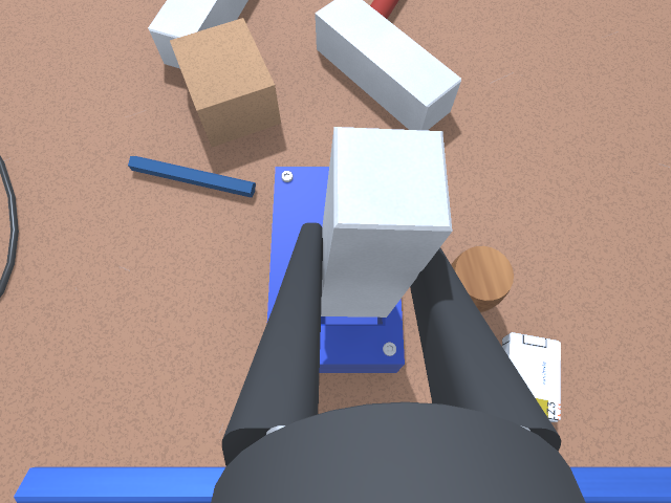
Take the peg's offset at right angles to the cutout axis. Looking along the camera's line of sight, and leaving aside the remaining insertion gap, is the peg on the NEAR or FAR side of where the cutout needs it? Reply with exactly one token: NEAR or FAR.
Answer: NEAR

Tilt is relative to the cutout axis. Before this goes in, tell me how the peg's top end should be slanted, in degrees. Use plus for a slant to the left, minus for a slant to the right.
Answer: +4°

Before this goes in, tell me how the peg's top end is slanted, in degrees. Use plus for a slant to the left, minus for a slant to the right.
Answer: -4°

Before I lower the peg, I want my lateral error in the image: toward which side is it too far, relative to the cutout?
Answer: The right.

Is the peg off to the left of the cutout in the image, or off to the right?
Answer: It's off to the right.
